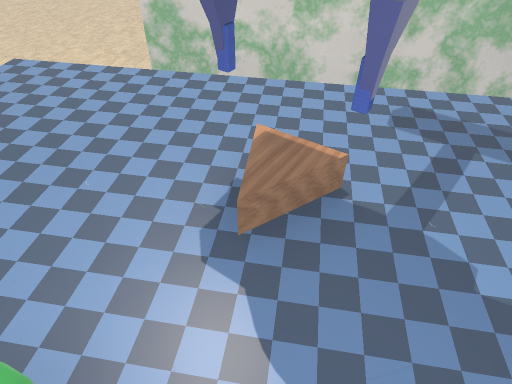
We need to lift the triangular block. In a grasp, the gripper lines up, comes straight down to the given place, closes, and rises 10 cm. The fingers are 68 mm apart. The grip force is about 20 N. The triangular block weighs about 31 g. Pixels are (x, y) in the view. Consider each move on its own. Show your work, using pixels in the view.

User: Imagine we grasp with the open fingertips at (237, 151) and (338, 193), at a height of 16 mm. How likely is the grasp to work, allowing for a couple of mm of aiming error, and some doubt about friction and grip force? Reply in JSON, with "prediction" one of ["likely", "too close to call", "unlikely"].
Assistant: Way in: clear.
The fingers overlap it by 9 mm from their tips.
Width at the pads: 42 mm
Once gripped, the pads press on it about 25° from head-on.
Weight: about 31 g
Center of mass: (280, 173), 1 mm horizontally from the middle of where it's gripped
The pads can hold that.
Answer: {"prediction": "likely"}

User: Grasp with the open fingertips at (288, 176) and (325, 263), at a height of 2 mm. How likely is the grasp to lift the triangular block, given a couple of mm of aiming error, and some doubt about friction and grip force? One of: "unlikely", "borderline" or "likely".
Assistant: Way in: a finger hits the triangular block at (291, 140).
Answer: unlikely

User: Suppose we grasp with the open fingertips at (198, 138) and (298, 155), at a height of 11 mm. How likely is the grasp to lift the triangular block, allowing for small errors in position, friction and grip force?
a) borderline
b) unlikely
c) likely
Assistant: Way in: a finger hits the triangular block at (300, 139).
Answer: b
